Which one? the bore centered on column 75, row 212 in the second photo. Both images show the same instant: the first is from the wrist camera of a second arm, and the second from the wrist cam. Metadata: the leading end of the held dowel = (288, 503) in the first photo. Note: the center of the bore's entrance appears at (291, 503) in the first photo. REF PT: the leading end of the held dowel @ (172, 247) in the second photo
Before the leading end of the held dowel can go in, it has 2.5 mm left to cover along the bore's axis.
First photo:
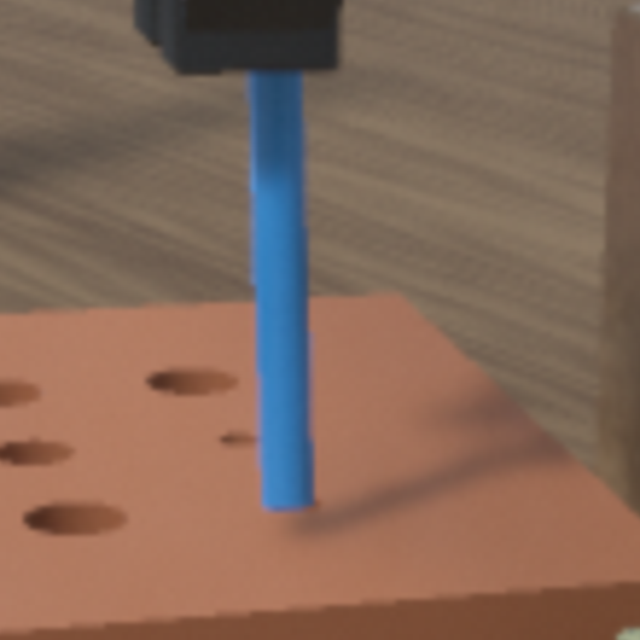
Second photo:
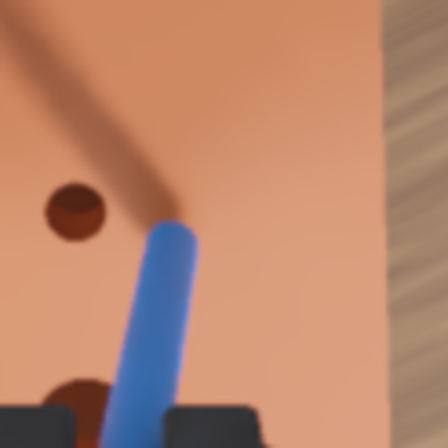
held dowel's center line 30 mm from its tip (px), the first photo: (276, 104)
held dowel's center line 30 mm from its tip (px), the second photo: (137, 429)
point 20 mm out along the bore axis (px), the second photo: (68, 313)
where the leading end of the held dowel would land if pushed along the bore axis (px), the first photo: (287, 534)
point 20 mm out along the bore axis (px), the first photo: (293, 253)
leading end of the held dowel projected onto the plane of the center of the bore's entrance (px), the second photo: (171, 235)
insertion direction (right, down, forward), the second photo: [0.00, -0.16, 0.99]
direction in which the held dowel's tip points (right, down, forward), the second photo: [0.09, -0.18, 0.98]

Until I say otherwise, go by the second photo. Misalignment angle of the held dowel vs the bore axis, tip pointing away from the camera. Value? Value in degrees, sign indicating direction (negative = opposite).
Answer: -1

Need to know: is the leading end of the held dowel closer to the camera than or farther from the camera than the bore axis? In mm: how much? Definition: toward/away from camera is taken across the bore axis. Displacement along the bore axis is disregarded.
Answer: farther, 2 mm

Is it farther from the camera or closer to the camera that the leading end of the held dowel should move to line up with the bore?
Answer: closer
